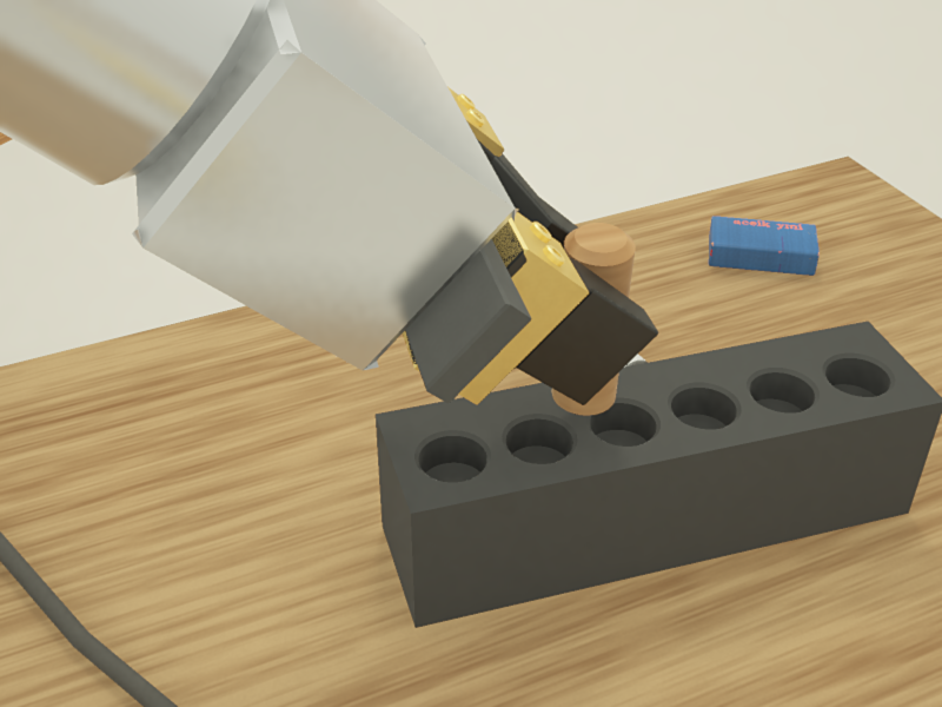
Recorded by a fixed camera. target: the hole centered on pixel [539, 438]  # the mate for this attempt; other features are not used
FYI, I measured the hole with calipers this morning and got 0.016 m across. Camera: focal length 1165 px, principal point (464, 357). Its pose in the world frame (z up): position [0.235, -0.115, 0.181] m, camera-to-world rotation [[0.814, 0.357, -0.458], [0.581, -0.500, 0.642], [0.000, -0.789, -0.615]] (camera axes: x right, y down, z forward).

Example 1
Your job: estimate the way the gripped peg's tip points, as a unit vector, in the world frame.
[-0.04, 0.03, -1.00]

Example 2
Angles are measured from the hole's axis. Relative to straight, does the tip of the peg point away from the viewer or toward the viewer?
away

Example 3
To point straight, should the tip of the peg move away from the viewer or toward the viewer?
toward

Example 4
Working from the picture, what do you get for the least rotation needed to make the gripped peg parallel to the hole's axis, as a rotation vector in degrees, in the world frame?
[-2, -2, 0]

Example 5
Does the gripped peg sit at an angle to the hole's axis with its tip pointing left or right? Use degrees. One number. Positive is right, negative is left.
-1.1

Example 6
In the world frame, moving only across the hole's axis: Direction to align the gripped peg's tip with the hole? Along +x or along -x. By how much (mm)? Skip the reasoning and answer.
4.2 mm -x

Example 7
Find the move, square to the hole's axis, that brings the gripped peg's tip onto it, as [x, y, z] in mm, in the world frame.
[-4.2, -12.0, 0.0]

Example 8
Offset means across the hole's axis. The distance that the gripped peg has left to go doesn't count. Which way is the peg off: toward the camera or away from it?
Away from the camera, 8.4 mm.

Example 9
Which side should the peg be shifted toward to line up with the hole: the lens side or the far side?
the lens side
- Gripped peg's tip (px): (583, 399)
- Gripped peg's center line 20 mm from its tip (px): (590, 334)
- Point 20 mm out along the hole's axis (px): (543, 372)
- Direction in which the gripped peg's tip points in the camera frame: [-0.01, 0.76, 0.65]

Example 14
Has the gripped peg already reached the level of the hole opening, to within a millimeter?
No
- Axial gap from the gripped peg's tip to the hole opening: 5.8 mm
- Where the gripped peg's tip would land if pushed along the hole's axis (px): (581, 417)
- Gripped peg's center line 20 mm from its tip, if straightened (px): (588, 331)
